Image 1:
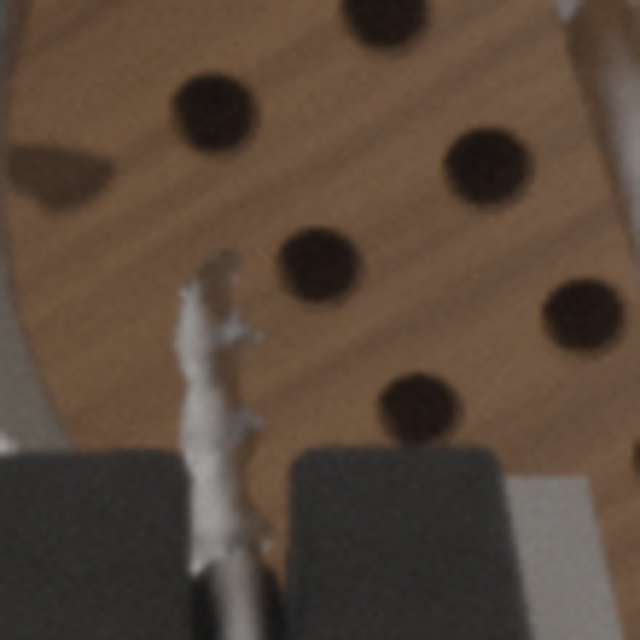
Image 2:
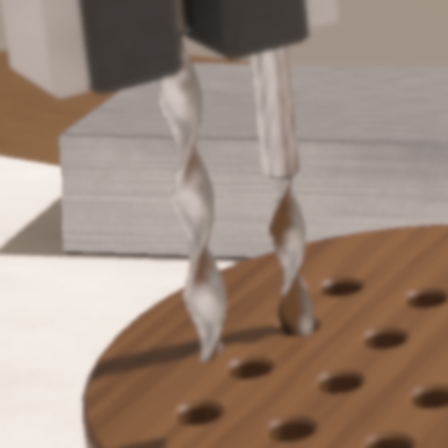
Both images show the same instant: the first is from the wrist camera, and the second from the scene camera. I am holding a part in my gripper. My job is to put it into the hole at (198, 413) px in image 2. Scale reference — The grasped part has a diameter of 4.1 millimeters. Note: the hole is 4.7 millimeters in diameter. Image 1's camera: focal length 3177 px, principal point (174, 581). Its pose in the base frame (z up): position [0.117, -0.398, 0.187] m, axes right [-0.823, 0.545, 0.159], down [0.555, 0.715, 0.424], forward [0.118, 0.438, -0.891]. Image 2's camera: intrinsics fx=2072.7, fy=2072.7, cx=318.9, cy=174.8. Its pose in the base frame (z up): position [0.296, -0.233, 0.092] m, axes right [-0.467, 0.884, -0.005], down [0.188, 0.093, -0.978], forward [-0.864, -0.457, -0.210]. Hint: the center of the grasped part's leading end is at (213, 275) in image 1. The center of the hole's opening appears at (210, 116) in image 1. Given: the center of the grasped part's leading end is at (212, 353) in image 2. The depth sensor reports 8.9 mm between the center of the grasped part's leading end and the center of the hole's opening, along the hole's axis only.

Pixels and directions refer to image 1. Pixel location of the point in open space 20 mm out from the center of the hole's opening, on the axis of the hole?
(219, 276)
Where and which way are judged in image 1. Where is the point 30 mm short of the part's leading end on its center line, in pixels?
(233, 551)
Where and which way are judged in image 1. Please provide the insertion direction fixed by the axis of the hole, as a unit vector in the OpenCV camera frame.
[-0.01, -0.51, 0.86]
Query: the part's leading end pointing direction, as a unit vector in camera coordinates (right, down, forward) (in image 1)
[-0.02, -0.49, 0.87]
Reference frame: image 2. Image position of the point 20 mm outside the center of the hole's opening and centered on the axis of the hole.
(176, 235)
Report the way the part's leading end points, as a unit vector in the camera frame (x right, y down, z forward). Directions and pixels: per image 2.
[0.09, 0.94, 0.33]
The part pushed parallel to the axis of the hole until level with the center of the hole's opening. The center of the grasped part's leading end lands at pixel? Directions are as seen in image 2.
(221, 432)
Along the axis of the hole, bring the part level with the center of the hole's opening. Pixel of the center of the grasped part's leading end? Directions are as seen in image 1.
(210, 205)
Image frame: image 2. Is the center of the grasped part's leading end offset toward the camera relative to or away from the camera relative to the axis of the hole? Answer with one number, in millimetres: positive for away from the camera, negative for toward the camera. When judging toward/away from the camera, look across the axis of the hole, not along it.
-4.8
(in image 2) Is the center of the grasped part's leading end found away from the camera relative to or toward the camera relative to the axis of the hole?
toward
